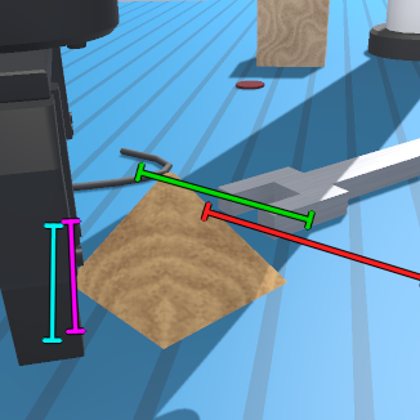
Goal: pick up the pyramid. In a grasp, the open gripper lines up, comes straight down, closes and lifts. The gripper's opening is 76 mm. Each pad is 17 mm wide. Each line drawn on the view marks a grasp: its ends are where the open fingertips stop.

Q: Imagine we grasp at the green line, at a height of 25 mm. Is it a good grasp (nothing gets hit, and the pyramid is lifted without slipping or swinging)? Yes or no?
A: No
